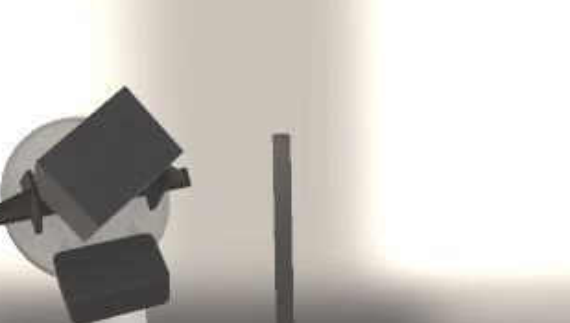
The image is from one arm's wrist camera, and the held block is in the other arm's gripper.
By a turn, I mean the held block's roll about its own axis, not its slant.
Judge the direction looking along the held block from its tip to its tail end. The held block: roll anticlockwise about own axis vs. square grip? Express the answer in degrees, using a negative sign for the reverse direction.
29
